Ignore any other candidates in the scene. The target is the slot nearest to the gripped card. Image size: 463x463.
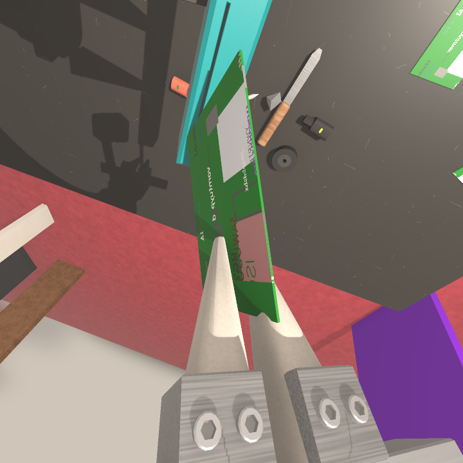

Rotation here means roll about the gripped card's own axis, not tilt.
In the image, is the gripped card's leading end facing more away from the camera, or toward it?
Away
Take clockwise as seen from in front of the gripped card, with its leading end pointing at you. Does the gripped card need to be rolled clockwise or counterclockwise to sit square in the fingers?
Clockwise
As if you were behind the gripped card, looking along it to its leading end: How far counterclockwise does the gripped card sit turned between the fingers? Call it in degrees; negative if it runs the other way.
-9
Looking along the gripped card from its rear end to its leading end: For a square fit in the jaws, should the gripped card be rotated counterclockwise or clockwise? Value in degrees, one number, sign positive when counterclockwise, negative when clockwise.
9
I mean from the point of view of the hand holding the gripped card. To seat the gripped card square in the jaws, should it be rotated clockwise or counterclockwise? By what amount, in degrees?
9° counterclockwise
